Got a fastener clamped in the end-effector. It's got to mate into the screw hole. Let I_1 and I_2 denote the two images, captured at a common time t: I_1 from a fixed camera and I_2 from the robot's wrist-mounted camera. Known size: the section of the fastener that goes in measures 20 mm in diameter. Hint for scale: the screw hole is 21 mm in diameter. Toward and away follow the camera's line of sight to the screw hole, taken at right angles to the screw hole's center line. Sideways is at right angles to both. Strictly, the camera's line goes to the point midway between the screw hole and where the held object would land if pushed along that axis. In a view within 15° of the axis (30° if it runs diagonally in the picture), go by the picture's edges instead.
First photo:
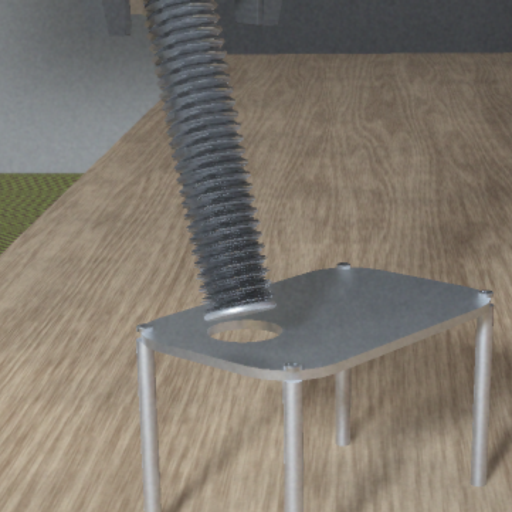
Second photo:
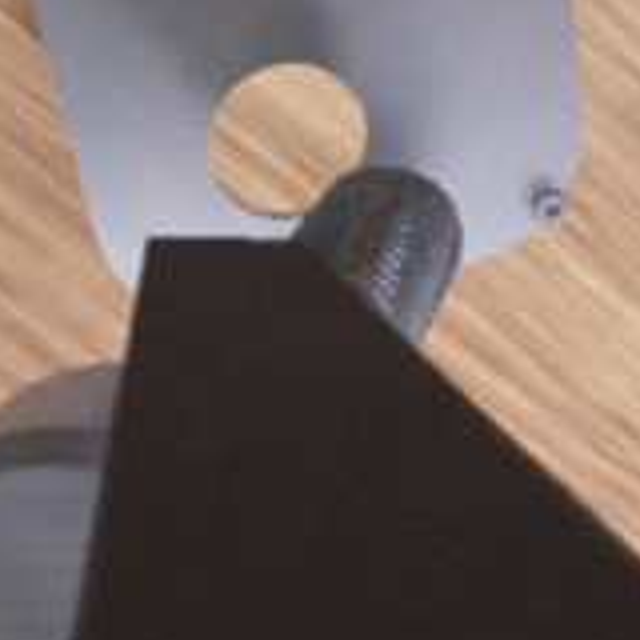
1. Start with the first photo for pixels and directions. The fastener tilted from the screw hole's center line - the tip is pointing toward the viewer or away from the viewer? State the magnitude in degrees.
19 degrees toward

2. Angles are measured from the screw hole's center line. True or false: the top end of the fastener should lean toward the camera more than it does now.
True

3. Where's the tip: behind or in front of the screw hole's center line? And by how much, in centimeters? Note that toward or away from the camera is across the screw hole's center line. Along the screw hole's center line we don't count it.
1.54 cm in front

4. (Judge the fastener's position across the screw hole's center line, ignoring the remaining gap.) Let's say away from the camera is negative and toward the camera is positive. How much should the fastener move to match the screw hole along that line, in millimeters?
-15.4 mm

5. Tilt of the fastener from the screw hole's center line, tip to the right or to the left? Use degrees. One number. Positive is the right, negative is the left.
10
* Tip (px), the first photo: (241, 314)
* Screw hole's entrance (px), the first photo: (244, 330)
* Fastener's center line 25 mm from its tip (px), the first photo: (222, 220)
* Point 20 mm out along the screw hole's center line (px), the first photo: (243, 259)
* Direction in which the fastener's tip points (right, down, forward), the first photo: [0.20, 0.98, 0.02]
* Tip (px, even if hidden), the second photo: (388, 235)
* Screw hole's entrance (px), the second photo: (287, 144)
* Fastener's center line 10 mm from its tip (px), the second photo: (371, 261)
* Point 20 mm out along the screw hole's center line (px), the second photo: (306, 197)
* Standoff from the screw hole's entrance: 0.93 cm
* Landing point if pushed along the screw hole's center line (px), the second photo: (376, 210)
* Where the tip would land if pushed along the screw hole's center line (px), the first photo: (241, 347)

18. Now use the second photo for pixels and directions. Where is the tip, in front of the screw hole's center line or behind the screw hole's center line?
Behind

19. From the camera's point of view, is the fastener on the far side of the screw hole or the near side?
The far side
